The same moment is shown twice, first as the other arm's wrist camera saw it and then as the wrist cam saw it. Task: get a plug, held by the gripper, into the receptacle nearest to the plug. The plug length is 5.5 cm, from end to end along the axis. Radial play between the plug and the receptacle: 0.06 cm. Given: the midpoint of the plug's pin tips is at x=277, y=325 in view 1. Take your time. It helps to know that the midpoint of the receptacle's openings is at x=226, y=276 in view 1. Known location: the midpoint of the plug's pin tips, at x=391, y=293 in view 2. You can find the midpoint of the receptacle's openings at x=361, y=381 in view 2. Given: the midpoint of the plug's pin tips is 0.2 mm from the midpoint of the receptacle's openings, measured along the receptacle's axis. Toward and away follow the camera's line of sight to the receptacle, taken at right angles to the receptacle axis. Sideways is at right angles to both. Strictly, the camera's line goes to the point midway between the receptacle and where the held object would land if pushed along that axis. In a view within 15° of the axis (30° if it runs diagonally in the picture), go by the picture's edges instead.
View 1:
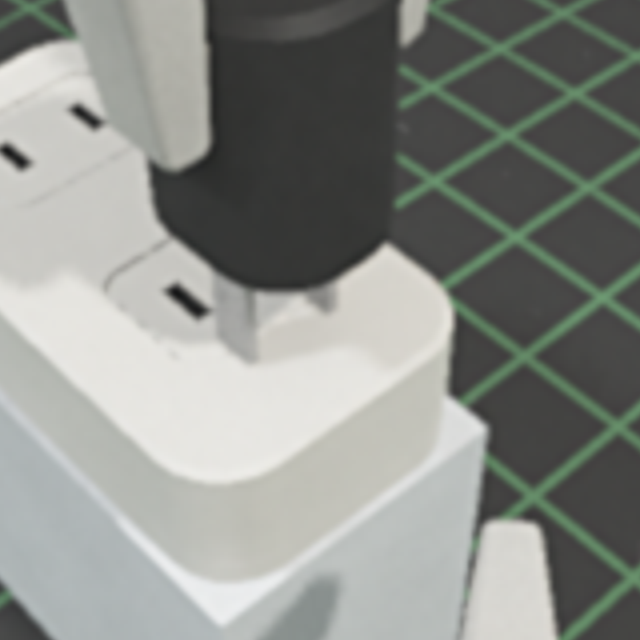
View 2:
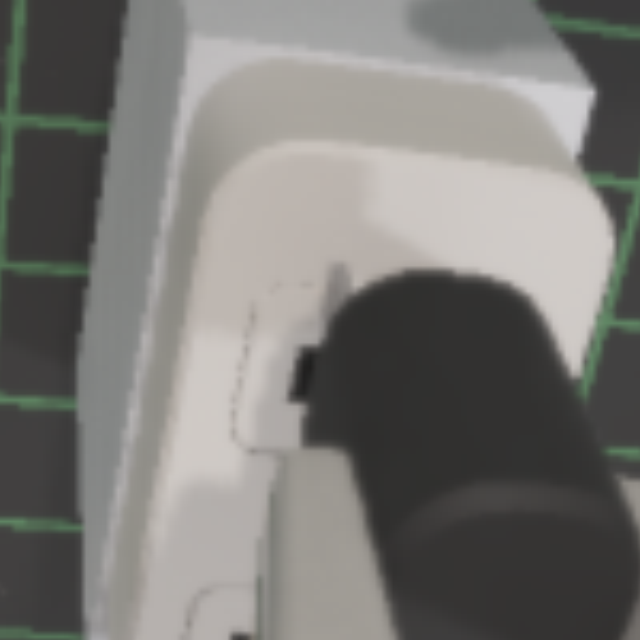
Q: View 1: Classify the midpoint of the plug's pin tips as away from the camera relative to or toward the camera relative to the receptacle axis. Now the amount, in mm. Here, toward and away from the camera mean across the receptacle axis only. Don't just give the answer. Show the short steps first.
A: View 1: tip at x=277, y=325, receptacle at x=226, y=276
View 2: tip at x=391, y=293, receptacle at x=361, y=381
Let g be the gap along the axis, d the offset away from view 1's camera, and s the offset to the right in view 1
s ≈ 6.0 mm
In view 1 it looks -6.6 mm out along the axis: 0.71 g + 0.7 d - 0.02 s = -6.6
In view 2 it looks 5.5 mm across the axis (right is positive): -0.89 d - 0.46 s = 5.5
Solving: g = 0.0 mm, d = -9.3 mm
Final answer: 9.3 mm toward

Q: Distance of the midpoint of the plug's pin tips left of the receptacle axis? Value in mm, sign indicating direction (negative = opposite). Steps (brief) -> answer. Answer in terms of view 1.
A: Tip at x=277, y=325, receptacle at x=226, y=276
Gap along the axis ≈ 0.2 mm
Pushed straight in, it lands at x=277, y=326
Its miss has a component of 48.2 px right
Scale that way ≈ 7.97 px/mm
Offset = 48.2 / 7.97 = 6.0 mm
Final answer: -6.0

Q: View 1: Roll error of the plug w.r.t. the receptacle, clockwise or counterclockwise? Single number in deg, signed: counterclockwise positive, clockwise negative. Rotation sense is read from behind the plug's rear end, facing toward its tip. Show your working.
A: Across its tip, its midline runs from x=233, y=354 to x=320, y=298
Matched to the receptacle, that would run from x=233, y=354 to x=320, y=298
So it's rolled about 0°
Final answer: 0

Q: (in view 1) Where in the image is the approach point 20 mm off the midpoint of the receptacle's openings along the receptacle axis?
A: x=216, y=157

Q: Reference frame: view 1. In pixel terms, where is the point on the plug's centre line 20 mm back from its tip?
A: x=272, y=205

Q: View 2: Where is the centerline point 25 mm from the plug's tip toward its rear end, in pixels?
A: x=435, y=427

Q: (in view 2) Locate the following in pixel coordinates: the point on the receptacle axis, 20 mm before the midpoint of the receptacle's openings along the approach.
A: x=391, y=490

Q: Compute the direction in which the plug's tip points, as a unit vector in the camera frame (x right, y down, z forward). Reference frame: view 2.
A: [0.05, -0.58, 0.81]

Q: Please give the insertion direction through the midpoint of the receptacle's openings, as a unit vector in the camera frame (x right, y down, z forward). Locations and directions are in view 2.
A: [0.05, -0.58, 0.81]

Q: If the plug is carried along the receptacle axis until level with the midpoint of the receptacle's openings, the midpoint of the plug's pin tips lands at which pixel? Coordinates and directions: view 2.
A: x=391, y=292

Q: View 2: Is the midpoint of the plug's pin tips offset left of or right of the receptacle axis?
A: right

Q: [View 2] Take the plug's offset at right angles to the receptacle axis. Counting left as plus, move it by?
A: 5.8 mm

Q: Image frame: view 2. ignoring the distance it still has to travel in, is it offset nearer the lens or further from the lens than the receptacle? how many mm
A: nearer the lens, 9.5 mm

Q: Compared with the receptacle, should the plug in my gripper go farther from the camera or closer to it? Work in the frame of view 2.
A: It should go farther from the camera.
